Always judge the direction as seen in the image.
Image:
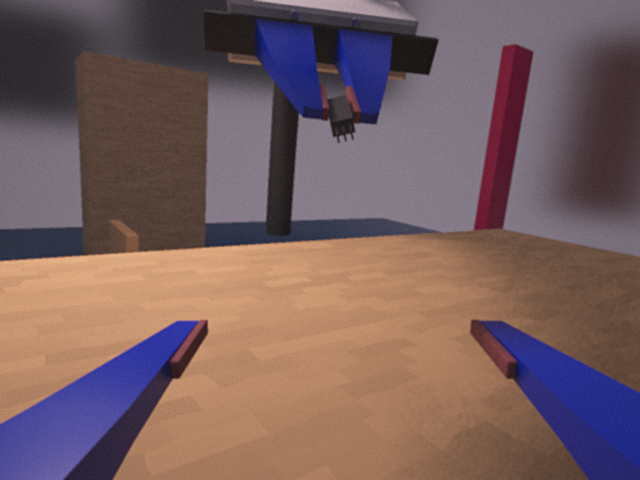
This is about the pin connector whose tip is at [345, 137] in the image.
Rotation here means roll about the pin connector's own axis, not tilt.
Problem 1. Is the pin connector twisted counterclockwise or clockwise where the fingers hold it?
counterclockwise
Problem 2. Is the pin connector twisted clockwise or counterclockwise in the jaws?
counterclockwise
